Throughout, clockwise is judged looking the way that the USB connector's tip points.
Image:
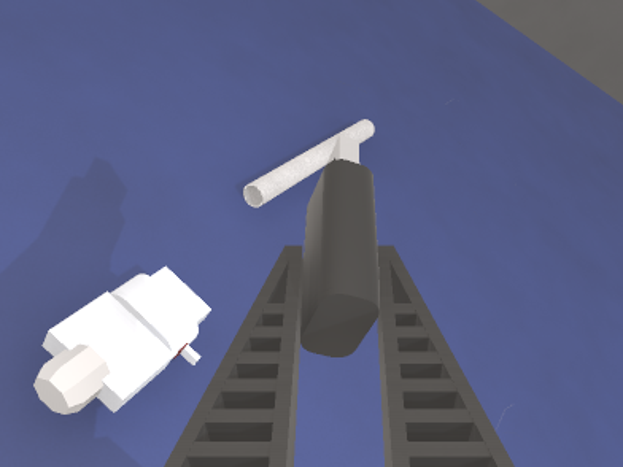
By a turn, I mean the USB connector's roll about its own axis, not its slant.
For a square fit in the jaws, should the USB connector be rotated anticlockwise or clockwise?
anticlockwise

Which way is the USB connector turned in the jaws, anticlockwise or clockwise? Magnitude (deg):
clockwise, 21°
